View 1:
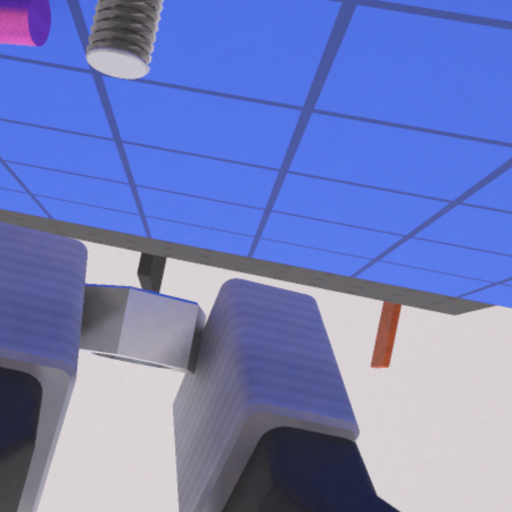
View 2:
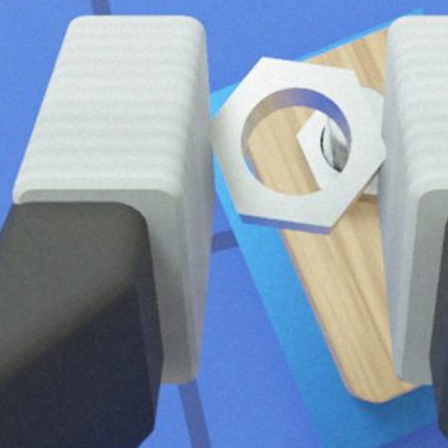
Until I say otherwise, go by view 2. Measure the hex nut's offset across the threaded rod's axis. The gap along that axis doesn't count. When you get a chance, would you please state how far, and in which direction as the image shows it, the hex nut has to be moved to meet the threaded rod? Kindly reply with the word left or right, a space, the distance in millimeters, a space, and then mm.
right 7 mm

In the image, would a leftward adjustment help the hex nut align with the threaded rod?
No

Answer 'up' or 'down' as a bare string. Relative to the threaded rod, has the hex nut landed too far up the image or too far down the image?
down

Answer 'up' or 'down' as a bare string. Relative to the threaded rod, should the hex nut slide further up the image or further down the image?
up

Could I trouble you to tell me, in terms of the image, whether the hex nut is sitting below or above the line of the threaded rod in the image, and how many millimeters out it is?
Below, 11 mm

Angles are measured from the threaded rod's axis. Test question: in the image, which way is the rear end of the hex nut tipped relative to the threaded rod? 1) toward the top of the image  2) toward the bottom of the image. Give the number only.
2
